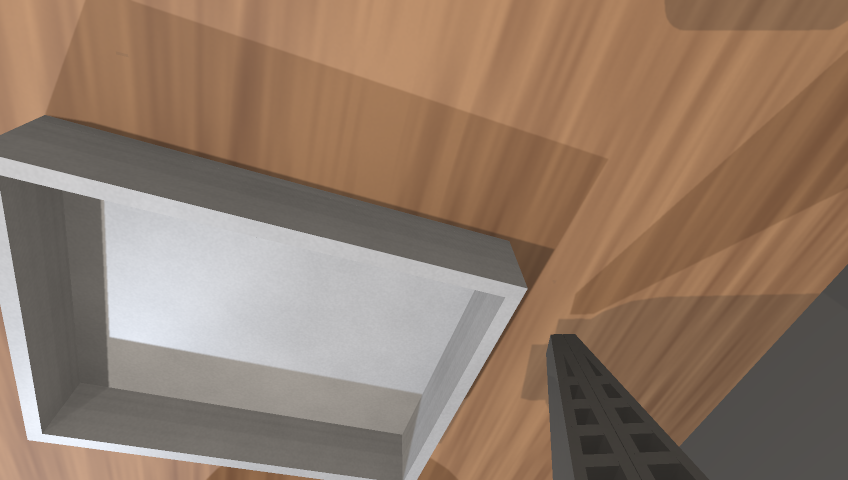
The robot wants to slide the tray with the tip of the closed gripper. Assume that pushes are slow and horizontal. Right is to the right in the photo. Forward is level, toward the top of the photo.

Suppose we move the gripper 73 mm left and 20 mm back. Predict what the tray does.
It slides, and turns clockwise by about 20° (seen from above).

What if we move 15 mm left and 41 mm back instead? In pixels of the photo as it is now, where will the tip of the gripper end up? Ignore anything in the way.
(498, 429)
